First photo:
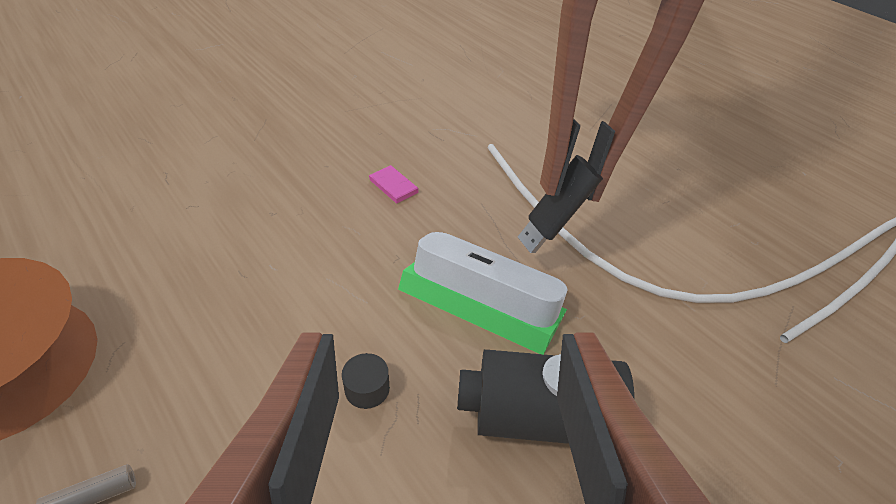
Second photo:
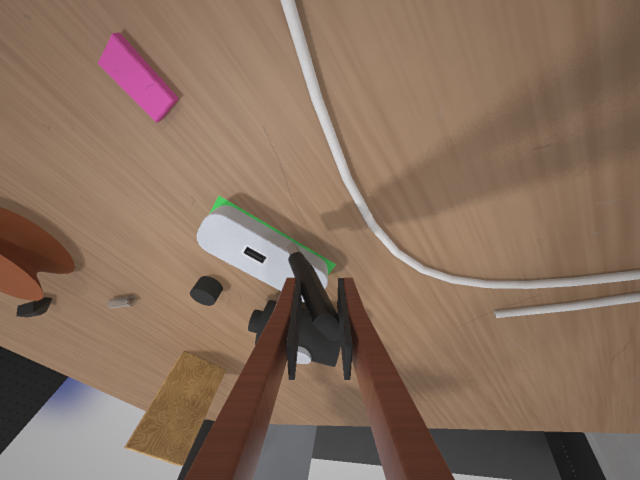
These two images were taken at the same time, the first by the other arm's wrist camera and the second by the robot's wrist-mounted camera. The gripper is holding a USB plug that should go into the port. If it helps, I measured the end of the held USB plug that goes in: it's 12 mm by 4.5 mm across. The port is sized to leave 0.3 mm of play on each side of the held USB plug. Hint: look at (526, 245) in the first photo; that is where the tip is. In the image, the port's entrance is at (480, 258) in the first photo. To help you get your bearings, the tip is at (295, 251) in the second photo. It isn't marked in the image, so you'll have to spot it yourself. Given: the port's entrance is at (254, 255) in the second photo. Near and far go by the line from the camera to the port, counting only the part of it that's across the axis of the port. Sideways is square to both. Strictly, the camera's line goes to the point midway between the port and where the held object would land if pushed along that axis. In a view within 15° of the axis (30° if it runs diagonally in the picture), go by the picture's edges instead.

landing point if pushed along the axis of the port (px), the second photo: (296, 245)
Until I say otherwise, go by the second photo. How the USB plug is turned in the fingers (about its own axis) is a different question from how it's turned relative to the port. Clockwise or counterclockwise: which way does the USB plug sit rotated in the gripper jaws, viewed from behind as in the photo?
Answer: Counterclockwise
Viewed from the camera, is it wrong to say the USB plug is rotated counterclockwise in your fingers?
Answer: No
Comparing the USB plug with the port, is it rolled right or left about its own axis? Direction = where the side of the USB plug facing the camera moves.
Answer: right
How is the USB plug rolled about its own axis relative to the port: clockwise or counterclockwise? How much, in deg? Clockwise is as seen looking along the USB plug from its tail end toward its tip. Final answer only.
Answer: clockwise, 26 degrees
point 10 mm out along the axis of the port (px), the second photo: (250, 263)
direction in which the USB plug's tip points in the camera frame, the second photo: [-0.32, -0.51, 0.80]
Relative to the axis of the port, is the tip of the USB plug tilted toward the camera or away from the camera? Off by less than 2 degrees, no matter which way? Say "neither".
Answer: neither
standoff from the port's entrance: 7.5 mm
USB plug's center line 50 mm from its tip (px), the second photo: (328, 324)
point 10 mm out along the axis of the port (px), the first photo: (484, 241)
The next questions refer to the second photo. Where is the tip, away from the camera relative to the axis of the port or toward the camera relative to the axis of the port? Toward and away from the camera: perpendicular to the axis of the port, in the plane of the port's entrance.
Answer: toward
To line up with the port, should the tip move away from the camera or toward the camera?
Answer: away
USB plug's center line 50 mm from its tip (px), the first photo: (587, 169)
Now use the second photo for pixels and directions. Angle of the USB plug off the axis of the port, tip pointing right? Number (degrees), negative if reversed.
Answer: -20
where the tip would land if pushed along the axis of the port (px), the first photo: (522, 257)
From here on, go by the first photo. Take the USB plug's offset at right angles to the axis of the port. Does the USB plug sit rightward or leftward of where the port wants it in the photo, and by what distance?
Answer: Rightward, 20.5 mm
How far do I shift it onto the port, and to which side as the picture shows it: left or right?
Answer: 20.5 mm to the left
